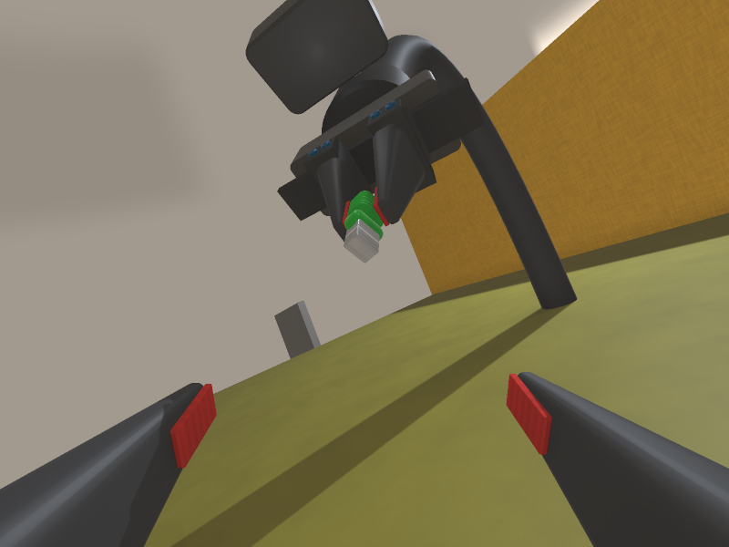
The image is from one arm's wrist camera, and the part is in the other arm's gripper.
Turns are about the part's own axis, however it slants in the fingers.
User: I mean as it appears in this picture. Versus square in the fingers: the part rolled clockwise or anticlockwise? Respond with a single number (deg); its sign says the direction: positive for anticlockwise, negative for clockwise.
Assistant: 17
